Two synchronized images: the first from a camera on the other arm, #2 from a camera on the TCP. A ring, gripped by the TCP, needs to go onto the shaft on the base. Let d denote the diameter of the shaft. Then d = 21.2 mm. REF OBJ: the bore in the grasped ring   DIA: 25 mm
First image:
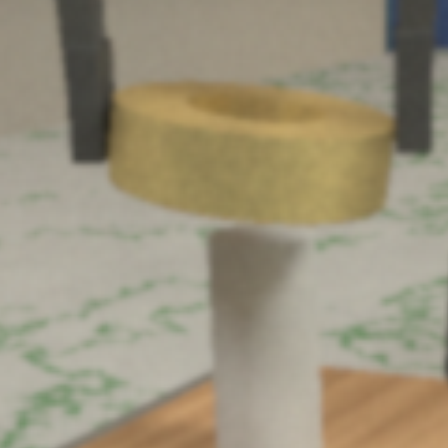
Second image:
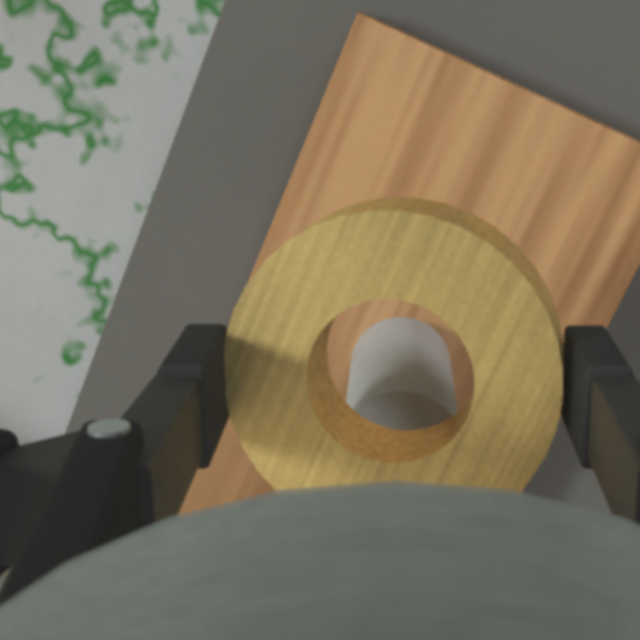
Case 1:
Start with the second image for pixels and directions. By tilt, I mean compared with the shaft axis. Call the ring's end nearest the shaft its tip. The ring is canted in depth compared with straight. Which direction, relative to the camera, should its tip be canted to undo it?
Toward the camera
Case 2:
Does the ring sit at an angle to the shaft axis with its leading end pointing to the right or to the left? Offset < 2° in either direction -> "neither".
Right
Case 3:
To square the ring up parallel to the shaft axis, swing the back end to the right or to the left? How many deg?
Right, 9°
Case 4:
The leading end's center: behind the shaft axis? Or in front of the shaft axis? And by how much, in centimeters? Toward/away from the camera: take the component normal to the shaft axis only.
In front, 2.1 cm
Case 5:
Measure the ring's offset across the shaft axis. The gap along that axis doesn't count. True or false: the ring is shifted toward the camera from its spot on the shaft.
True
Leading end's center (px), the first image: (246, 188)
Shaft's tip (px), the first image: (261, 233)
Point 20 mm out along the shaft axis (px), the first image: (257, 131)
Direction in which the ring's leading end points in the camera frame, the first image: [-0.09, 0.95, 0.30]
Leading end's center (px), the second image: (404, 355)
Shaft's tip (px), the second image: (401, 447)
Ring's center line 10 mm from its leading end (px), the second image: (394, 373)
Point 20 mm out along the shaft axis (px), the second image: (402, 497)
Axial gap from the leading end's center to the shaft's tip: 1.2 cm
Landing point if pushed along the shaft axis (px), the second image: (403, 332)
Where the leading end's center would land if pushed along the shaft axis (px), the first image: (249, 255)
